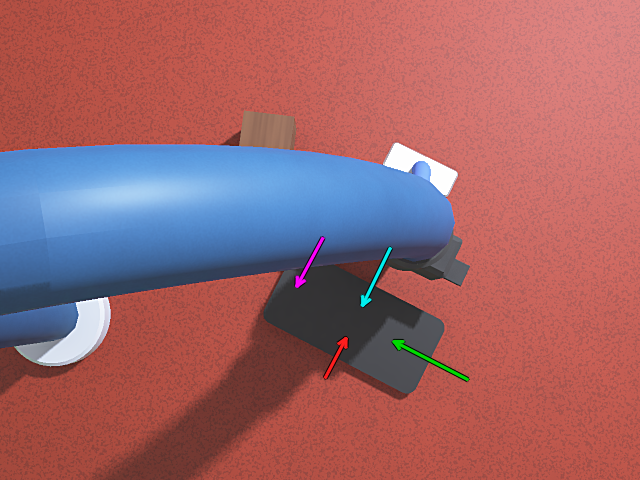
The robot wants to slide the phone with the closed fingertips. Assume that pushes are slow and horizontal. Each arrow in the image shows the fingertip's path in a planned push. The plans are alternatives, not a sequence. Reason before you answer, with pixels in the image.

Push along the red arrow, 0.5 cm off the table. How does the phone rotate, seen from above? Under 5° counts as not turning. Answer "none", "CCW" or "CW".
Center of mass: (353, 320)
Path: (325, 377) to (346, 338)
Looking along the push, its line passes 0.1 cm right of the center of mass.
That leaves almost no lever to turn it.
Answer: none

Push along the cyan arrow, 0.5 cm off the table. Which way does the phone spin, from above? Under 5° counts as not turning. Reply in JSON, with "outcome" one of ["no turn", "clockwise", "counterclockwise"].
Center of mass: (353, 320)
Path: (390, 248) to (362, 305)
Looking along the push, its line passes 0.1 cm left of the center of mass.
That leaves almost no lever to turn it.
Answer: {"outcome": "no turn"}

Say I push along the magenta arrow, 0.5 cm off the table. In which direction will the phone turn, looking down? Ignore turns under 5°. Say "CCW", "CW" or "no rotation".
Center of mass: (353, 320)
Path: (322, 238) to (297, 285)
Looking along the push, its line passes 6.1 cm right of the center of mass.
Pushing on the right turns it counterclockwise.
Answer: CCW
